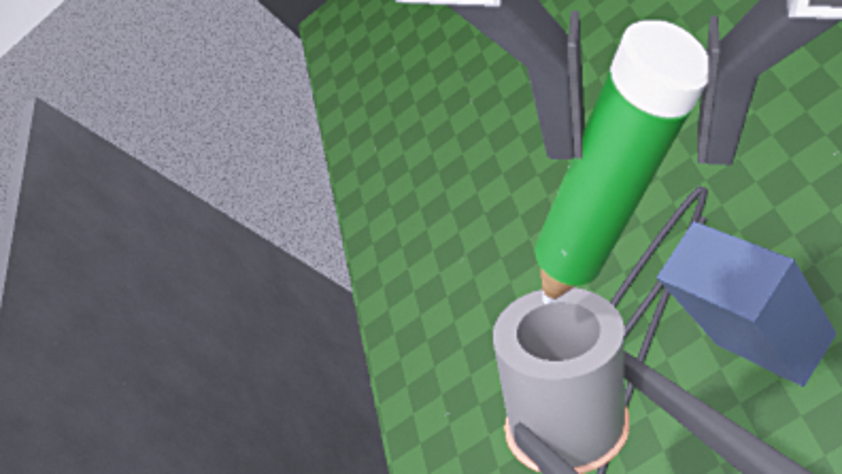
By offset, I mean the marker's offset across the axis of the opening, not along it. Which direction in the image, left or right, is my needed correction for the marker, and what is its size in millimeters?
Right, 2 mm
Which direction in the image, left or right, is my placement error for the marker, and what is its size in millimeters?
Left, 2 mm
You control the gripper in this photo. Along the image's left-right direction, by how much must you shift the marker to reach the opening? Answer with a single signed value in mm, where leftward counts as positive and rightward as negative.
-2 mm
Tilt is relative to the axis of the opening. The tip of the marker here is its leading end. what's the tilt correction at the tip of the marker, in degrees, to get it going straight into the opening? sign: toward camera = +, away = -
+16°
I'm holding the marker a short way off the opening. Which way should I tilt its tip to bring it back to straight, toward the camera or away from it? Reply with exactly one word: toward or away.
toward
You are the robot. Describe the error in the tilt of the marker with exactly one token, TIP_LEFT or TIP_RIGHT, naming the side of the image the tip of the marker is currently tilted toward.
TIP_LEFT
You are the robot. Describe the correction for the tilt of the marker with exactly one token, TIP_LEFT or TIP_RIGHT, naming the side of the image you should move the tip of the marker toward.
TIP_RIGHT
